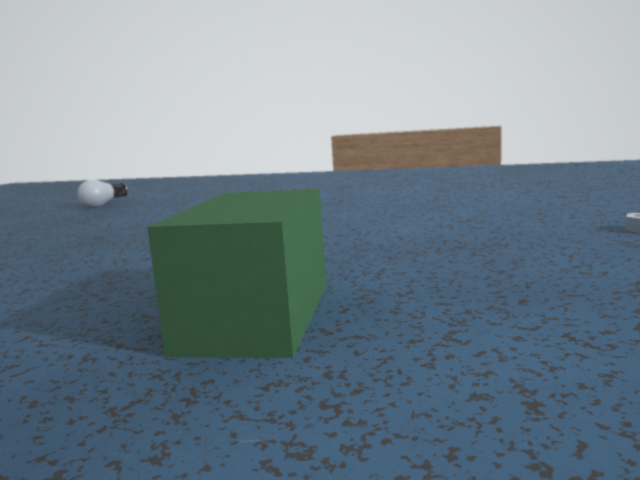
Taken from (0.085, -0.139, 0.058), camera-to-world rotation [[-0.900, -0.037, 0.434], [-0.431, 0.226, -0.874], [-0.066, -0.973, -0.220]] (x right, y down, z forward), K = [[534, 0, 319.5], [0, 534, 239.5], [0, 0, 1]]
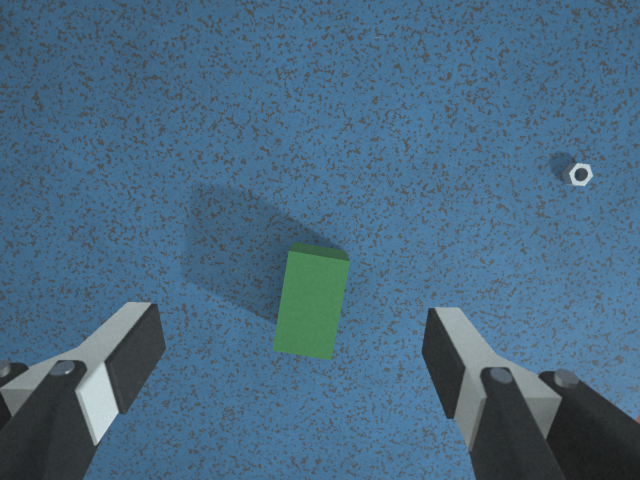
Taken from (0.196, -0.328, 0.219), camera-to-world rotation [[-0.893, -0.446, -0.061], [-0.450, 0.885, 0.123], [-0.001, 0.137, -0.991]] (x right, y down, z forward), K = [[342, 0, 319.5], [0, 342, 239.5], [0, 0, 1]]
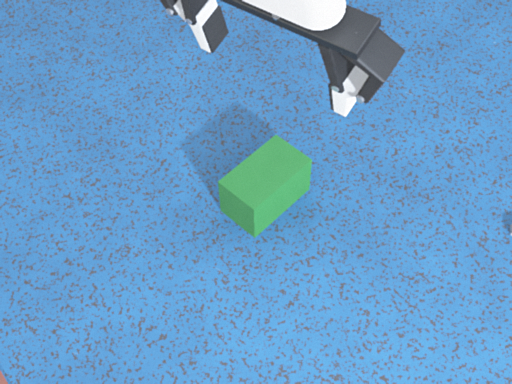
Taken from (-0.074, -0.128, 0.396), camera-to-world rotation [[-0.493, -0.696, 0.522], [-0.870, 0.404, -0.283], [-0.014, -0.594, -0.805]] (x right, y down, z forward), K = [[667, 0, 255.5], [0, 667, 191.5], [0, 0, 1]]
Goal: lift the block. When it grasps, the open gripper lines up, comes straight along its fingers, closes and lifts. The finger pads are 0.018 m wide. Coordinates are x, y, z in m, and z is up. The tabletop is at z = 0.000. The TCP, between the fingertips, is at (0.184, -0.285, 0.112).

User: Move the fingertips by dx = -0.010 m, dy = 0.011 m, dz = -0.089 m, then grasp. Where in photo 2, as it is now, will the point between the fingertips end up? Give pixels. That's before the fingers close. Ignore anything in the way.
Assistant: (311, 292)

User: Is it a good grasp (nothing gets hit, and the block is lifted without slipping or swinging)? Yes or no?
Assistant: Yes

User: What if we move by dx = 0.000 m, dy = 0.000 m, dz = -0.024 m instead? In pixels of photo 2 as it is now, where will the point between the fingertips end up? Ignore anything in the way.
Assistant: (298, 304)

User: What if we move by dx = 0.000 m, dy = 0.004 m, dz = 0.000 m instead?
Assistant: (288, 338)

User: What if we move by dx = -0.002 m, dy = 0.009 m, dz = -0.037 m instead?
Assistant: (294, 314)

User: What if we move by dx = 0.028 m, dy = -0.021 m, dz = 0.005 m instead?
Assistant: (239, 235)

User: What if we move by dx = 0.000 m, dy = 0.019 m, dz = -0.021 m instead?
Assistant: (276, 348)

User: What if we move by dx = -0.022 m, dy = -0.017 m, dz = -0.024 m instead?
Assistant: (367, 292)

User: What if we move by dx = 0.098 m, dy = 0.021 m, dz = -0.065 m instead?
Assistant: (112, 230)
